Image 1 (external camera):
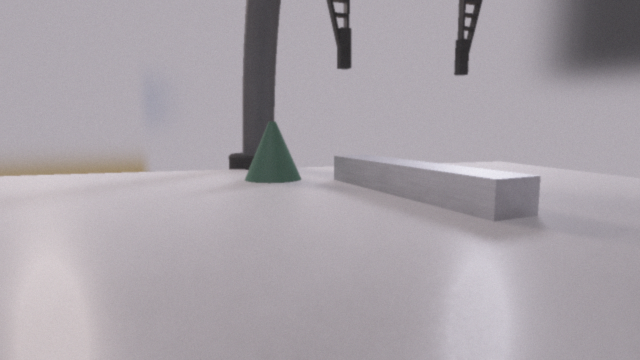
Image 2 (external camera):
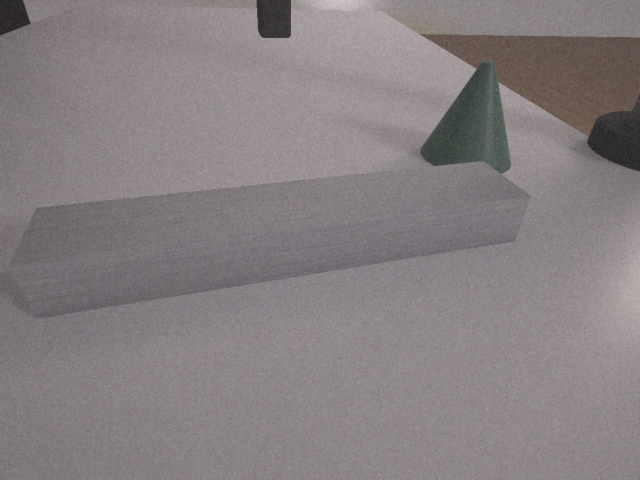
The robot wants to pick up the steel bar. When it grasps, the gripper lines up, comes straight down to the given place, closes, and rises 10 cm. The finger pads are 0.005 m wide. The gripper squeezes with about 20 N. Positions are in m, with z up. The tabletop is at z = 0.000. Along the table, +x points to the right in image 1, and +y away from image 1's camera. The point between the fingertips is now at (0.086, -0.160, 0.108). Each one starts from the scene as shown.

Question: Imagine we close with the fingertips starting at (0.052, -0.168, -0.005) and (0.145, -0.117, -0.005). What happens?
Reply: A finger hits the table on the way in.

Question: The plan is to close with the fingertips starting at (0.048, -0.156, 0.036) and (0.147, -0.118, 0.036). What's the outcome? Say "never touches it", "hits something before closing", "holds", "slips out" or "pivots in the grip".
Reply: never touches it

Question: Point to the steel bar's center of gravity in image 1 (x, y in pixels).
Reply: (410, 178)

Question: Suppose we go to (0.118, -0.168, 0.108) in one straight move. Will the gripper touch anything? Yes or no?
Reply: No
